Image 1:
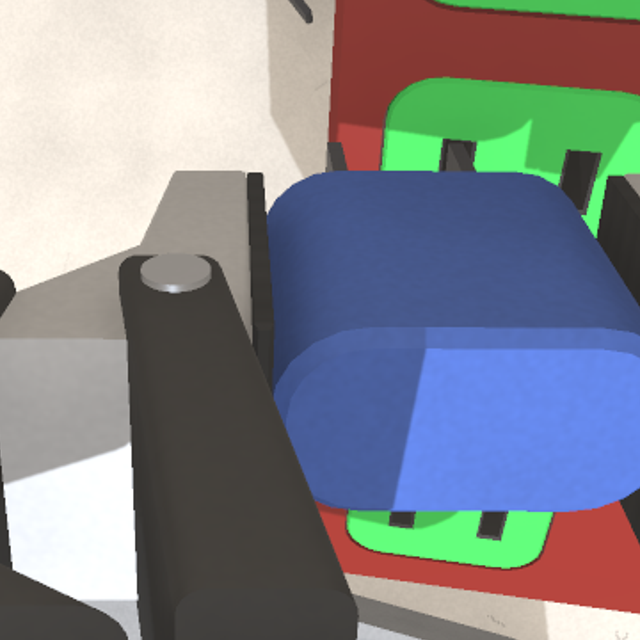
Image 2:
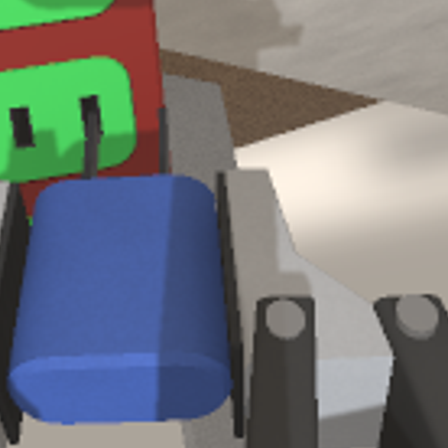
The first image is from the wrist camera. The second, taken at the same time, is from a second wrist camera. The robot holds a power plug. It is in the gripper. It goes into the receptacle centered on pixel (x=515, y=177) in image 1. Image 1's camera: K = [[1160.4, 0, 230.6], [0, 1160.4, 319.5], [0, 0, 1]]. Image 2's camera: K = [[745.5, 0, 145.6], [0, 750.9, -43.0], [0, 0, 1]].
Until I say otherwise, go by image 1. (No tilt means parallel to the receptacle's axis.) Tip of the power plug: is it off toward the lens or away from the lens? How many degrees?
Away from the lens, 15°
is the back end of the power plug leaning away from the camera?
no
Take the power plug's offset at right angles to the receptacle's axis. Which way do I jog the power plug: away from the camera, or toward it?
away
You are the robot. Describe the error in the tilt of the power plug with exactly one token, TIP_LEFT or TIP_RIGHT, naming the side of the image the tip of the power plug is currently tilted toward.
TIP_LEFT
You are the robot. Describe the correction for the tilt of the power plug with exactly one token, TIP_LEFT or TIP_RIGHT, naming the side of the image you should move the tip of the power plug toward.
TIP_RIGHT
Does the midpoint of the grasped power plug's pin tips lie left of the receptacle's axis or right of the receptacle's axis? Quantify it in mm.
Left, 12.9 mm
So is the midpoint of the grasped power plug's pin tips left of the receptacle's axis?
Yes
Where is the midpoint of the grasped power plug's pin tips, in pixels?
[392, 169]
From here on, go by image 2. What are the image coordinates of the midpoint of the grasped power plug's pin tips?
[128, 121]
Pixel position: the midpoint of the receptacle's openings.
[56, 122]
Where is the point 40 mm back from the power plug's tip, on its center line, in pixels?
[121, 334]
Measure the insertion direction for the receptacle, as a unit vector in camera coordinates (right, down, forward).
[-0.14, -0.29, 0.95]
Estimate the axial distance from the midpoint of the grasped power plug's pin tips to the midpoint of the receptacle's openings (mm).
2.0 mm
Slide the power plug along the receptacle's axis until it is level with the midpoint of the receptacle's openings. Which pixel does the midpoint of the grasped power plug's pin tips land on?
[127, 115]
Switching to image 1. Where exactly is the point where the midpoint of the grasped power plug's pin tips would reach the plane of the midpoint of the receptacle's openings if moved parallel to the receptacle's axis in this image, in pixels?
[393, 158]
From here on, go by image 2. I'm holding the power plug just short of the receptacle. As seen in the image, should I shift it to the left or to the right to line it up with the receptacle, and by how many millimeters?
To the left, 13.0 mm
